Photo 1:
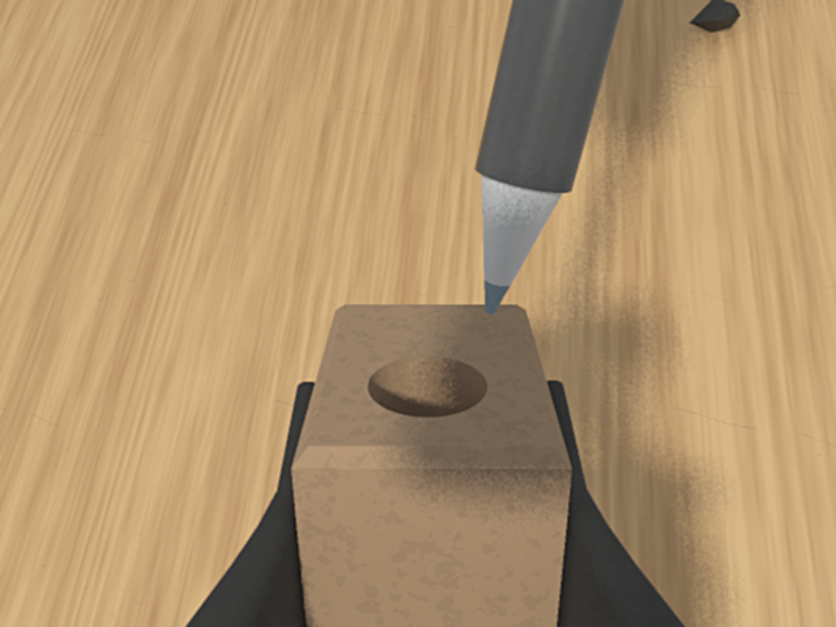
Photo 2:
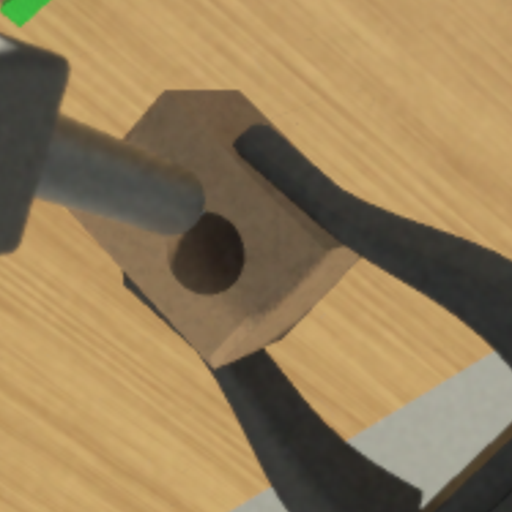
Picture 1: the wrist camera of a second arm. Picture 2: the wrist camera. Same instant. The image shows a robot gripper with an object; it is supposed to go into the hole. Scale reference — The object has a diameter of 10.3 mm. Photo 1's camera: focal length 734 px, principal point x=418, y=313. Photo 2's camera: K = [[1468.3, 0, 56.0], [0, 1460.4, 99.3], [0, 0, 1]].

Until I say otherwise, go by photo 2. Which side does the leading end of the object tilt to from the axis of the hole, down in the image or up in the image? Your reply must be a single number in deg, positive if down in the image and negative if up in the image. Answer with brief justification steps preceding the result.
Leading end at x=201, y=211
50 mm back along its center line: x=80, y=167
If it were straight, that would be at x=41, y=240
The difference has a component of 62.0 px up in the image
At about 8.23 px/mm, that's 62.0 / 8.23 = 7.5 mm
Its rear end leans asin(7.5 / 50) = 9° that way, so its leading end points down in the image
Answer: 9
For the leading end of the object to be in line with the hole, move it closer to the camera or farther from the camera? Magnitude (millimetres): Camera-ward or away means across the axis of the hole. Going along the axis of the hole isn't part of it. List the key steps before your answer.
Photo 2: leading end at x=201, y=211, hole at x=205, y=253
Photo 1: leading end at x=489, y=312, hole at x=427, y=384
Let g be the gap along the axis, d the offset away from photo 2's camera, and s the offset downward in photo 2
s ≈ -6.4 mm
In photo 2 it looks -1.0 mm out along the axis: 0.4 g + 0.92 d + 0.03 s = -1.0
In photo 1 it looks 7.9 mm out along the axis: 0.86 g + 0.28 d - 0.42 s = 7.9
Solving: g = 7.4 mm, d = -4.1 mm
Answer: farther, 4.1 mm
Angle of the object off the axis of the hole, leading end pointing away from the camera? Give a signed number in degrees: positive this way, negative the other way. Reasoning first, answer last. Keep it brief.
Leading end at x=201, y=211
50 mm back along its center line: x=80, y=167
If it were straight, that would be at x=41, y=240
The difference has a component of 49.9 px closer to the camera
At about 7.26 px/mm, that's 49.9 / 7.26 = 6.9 mm
Its rear end leans asin(6.9 / 50) = 8° that way, so its leading end points farther from the camera
Answer: 8
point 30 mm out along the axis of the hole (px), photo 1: x=427, y=106
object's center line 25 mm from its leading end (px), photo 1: x=547, y=79
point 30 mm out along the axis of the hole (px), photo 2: x=121, y=274
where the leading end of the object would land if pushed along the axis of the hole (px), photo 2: x=219, y=208
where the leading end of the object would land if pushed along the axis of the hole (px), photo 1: x=487, y=370
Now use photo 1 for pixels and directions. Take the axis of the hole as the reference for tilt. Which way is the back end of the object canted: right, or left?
It's canted right.
